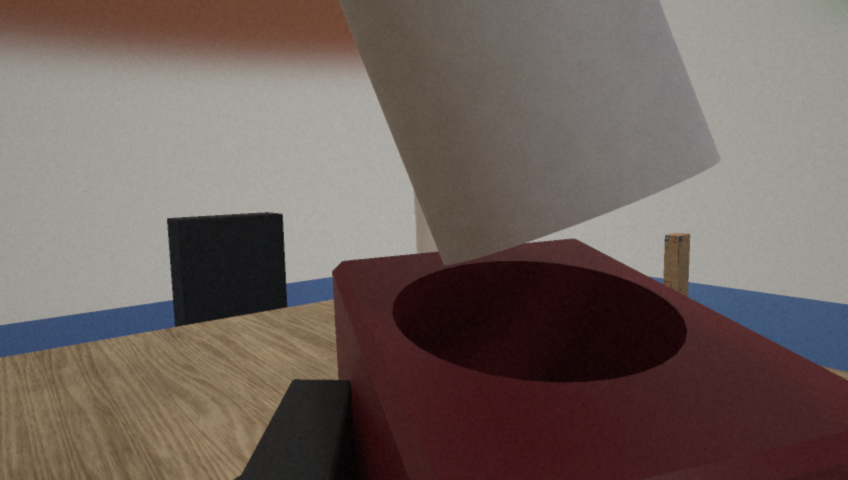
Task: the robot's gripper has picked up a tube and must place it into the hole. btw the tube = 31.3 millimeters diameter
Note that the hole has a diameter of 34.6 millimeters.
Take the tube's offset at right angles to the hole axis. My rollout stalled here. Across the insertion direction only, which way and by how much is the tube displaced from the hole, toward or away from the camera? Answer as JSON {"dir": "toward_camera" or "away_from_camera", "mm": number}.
{"dir": "toward_camera", "mm": 1.2}
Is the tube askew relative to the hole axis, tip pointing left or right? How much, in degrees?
right, 24 degrees
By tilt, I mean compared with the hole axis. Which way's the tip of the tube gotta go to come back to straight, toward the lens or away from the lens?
Away
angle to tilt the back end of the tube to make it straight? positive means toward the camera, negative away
+10°
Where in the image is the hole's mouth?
(532, 306)
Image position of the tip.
(571, 212)
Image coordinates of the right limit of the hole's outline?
(684, 320)
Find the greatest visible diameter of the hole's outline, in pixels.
294 px
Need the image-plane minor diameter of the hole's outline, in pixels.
119 px
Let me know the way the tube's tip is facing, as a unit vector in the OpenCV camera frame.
[0.37, 0.93, 0.02]
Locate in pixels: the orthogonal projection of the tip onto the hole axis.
(538, 208)
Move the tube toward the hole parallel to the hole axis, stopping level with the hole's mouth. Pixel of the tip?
(564, 313)
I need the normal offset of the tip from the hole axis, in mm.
4.0 mm
